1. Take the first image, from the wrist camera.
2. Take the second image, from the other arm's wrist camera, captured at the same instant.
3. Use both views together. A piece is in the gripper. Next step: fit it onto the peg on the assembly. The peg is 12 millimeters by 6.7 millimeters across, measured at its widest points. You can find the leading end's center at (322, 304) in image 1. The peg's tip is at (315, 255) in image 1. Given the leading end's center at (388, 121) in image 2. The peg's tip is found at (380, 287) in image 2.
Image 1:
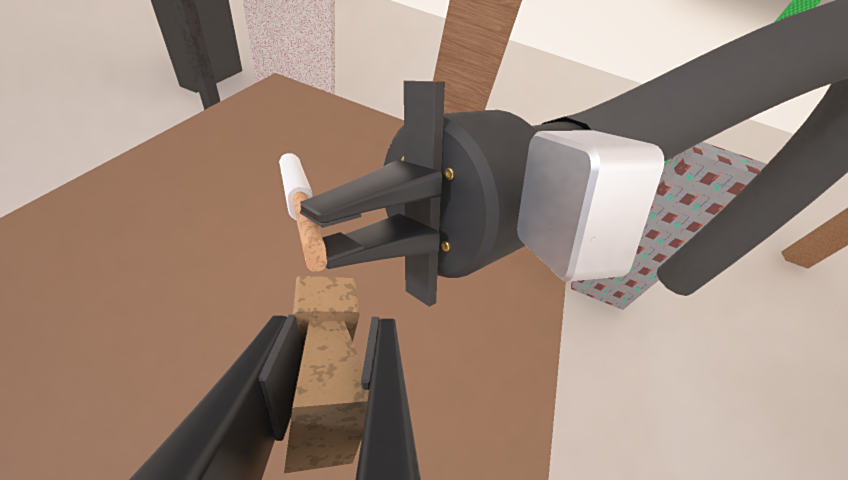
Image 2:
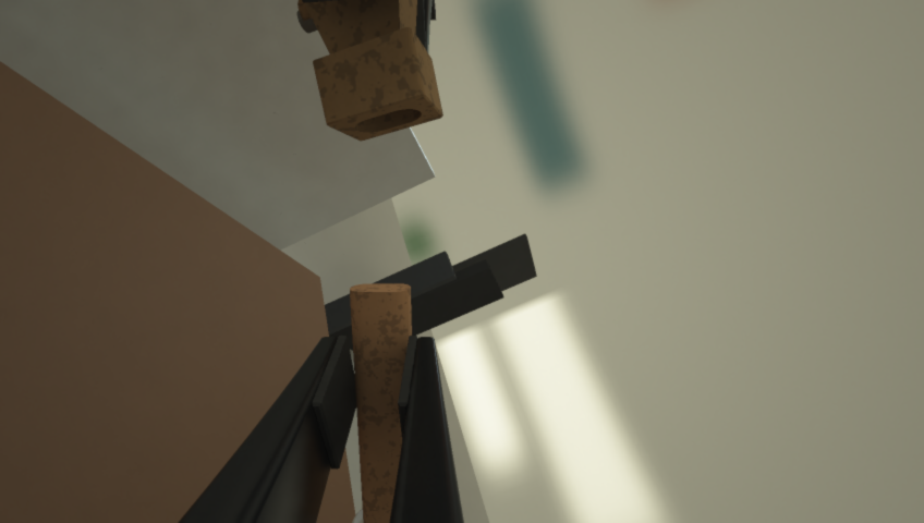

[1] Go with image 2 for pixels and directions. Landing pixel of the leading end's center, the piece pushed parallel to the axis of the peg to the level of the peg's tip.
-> (394, 285)
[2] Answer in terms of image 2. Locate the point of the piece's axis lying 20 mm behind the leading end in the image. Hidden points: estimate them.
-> (365, 12)
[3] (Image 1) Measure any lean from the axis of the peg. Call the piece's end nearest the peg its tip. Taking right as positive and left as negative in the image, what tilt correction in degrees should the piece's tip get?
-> -8.6°
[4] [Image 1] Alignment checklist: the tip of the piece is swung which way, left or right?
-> right
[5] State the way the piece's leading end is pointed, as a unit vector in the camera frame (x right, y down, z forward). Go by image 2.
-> [0.20, 0.98, 0.07]
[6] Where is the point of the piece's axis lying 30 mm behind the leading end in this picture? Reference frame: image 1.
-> (326, 423)
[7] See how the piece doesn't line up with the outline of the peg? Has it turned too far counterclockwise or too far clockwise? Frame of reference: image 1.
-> clockwise
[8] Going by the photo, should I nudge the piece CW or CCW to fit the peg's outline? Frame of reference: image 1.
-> Nudge it 11.9° CCW.
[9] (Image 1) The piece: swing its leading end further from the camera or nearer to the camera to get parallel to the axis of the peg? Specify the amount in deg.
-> Further, 10.9°
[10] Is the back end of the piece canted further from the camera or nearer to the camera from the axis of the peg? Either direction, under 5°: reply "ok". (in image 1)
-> Further
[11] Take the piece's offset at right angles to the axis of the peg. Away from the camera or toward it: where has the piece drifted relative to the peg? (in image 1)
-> Toward it
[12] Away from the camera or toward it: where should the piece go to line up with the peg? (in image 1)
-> Away from it
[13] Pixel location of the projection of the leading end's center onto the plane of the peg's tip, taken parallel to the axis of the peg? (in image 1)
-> (308, 250)
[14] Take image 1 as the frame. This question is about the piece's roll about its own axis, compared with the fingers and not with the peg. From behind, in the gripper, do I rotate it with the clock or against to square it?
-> against
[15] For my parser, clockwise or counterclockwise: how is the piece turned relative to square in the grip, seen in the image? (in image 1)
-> clockwise
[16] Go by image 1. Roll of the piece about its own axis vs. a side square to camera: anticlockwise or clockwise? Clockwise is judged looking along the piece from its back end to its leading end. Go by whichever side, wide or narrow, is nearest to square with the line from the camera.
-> Clockwise
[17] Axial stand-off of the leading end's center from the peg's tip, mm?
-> 32 mm
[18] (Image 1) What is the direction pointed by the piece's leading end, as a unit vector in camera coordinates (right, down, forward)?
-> [-0.24, -0.60, 0.76]
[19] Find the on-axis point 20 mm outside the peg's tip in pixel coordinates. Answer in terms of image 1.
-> (324, 286)
